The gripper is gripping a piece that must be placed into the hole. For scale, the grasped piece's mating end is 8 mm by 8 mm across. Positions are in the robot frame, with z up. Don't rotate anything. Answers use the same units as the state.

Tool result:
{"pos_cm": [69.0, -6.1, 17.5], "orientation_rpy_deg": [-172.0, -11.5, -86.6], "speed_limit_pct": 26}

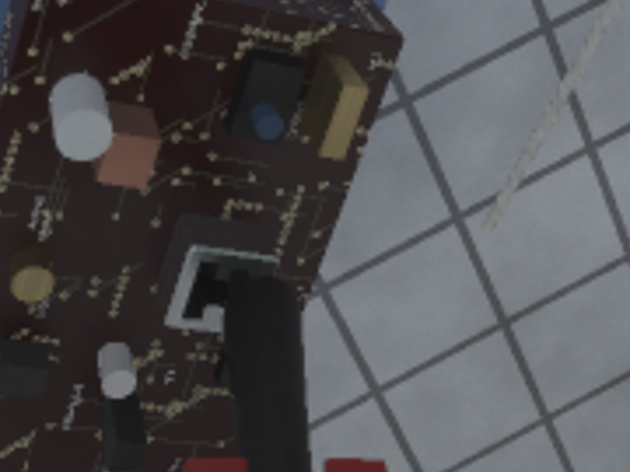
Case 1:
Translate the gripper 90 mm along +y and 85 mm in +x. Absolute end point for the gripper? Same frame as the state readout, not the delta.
[77.5, 2.9, 17.5]
